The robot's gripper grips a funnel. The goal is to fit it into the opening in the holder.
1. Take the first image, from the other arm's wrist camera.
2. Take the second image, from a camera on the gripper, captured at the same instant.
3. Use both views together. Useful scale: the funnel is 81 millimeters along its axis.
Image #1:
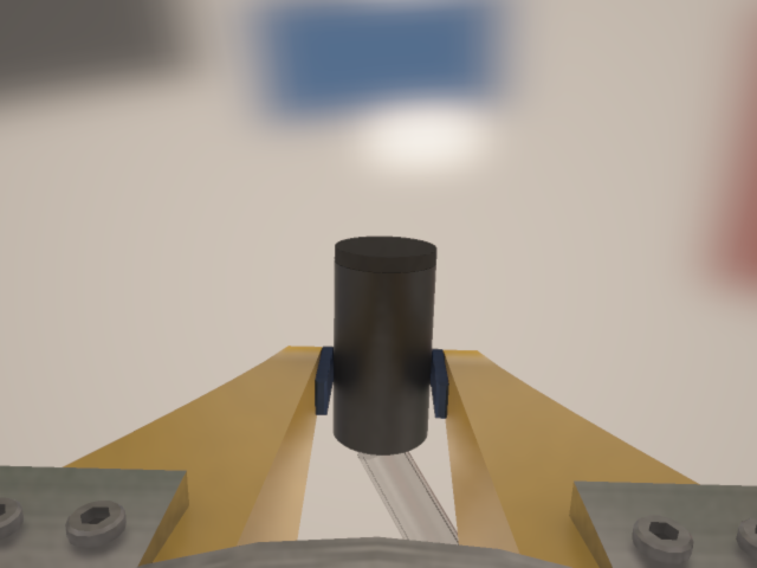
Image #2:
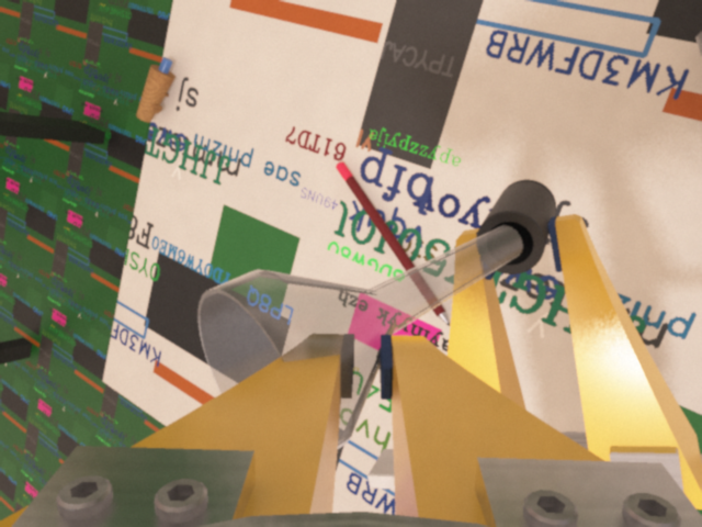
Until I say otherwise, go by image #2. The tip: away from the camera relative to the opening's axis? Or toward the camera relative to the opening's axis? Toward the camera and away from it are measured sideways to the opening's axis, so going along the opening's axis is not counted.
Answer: Toward
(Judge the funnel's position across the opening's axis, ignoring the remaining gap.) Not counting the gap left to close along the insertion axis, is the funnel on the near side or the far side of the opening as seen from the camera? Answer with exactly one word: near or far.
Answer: near
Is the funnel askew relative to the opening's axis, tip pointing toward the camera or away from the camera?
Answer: Toward
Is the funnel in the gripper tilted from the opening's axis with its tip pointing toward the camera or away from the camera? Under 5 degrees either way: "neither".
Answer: Toward
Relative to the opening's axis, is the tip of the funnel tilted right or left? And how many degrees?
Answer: Right, 23.9 degrees
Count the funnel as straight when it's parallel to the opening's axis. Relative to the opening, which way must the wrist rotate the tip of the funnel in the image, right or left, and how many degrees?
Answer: Left, 23.9 degrees
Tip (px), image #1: [377, 444]
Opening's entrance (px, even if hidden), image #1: [380, 432]
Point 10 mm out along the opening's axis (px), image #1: [378, 478]
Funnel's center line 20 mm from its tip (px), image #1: [422, 523]
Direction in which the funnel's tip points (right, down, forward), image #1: [-0.46, -0.86, -0.23]
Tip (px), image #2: [508, 241]
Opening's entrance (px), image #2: [509, 243]
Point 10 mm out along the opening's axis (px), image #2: [504, 255]
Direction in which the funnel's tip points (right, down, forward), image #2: [0.76, -0.36, 0.54]
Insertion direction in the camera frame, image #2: [0.37, -0.35, 0.86]
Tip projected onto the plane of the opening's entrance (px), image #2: [510, 237]
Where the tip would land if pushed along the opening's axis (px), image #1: [378, 428]
